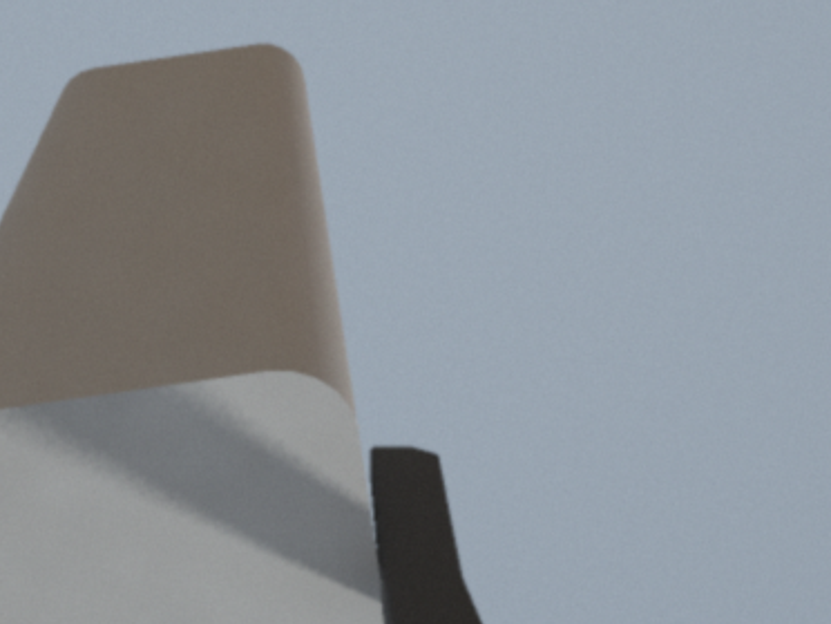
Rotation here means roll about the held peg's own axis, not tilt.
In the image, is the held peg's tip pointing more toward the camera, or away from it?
Away

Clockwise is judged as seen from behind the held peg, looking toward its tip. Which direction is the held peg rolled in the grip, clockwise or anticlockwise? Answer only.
Anticlockwise

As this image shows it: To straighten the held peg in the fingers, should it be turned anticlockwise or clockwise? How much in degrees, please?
Clockwise, 8 deg
